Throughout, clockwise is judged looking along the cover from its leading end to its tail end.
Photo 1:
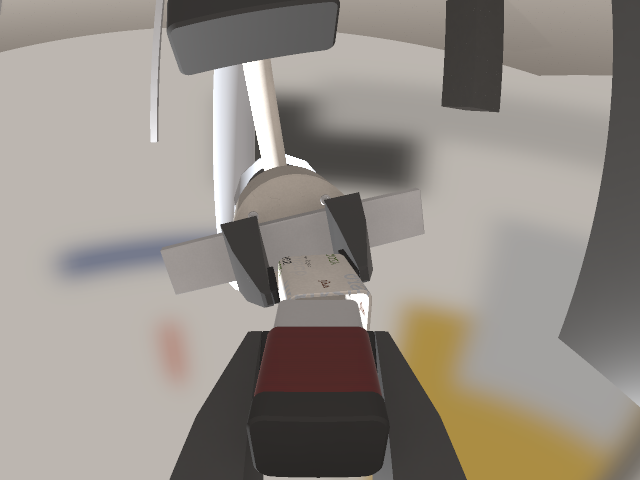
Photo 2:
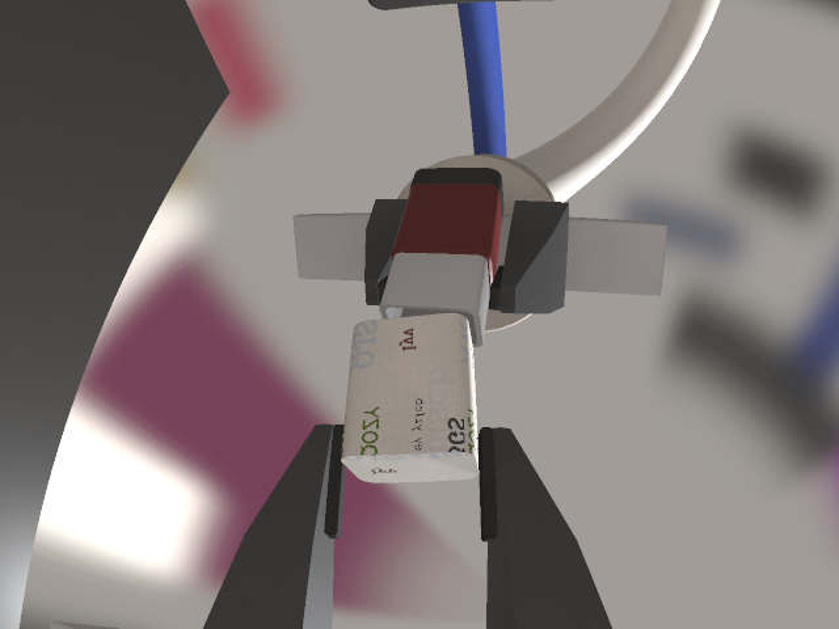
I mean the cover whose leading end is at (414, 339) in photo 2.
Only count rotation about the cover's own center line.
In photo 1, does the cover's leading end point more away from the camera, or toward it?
toward
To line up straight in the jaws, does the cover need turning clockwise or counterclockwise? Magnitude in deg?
11.4 degrees counterclockwise
